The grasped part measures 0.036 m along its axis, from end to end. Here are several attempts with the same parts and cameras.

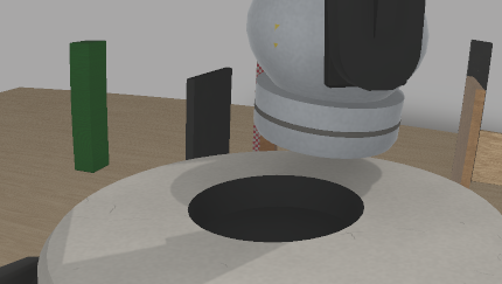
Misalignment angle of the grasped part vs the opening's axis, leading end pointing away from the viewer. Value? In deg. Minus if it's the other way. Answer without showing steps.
7
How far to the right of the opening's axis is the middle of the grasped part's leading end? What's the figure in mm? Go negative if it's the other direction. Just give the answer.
9.1
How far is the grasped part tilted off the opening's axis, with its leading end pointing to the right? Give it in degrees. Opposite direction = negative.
-6
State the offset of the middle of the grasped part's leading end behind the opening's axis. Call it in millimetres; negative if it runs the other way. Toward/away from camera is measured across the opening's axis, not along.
20.4
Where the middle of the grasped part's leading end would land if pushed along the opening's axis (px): (324, 167)

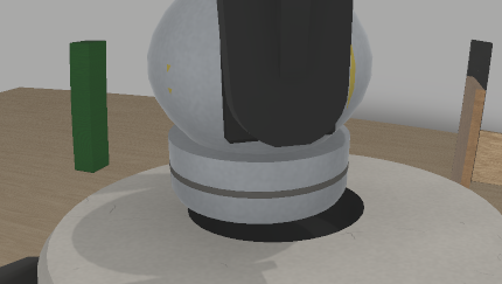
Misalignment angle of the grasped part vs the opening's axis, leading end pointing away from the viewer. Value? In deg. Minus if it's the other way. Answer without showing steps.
4
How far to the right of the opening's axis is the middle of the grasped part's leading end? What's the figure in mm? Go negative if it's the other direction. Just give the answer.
-2.8
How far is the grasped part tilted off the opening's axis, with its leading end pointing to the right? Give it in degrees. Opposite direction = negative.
-1
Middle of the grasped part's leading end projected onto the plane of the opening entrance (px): (259, 203)

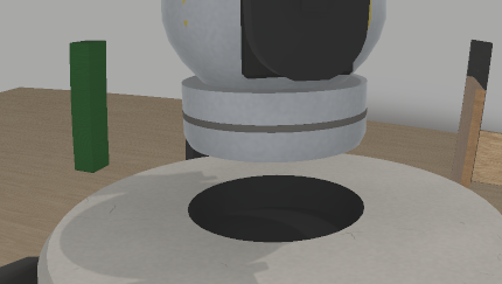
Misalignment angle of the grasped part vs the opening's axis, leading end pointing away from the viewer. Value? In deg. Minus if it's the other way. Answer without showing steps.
0
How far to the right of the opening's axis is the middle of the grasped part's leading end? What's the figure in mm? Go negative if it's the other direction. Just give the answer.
0.0
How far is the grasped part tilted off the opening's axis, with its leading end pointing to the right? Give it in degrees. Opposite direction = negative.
0
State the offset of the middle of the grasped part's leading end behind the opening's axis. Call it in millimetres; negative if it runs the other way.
0.0
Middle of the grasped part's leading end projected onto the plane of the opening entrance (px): (275, 203)

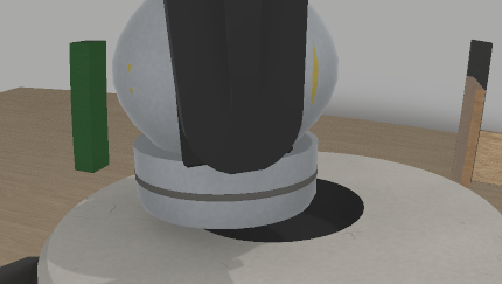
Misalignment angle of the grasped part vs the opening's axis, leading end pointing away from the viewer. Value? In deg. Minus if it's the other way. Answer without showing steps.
-1
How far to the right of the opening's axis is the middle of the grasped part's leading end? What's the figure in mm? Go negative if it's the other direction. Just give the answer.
-8.2
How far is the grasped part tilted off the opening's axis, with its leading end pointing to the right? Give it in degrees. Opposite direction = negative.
-2
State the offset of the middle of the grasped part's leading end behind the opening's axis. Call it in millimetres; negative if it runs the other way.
-2.1
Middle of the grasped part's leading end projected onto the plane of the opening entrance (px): (227, 209)

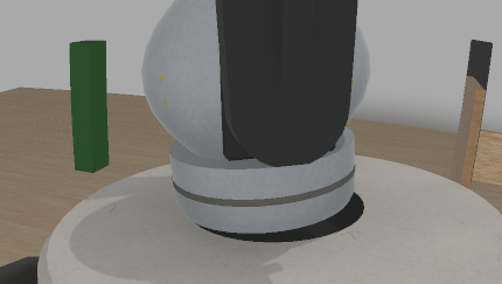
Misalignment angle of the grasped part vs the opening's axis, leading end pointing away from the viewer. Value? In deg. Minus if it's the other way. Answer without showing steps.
1
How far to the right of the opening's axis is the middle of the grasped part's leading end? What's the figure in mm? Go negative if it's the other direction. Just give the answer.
-1.7
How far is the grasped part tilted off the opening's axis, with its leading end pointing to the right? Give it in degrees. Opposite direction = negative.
3
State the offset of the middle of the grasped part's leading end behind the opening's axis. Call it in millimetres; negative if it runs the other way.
-2.4
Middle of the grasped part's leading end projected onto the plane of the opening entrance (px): (265, 208)
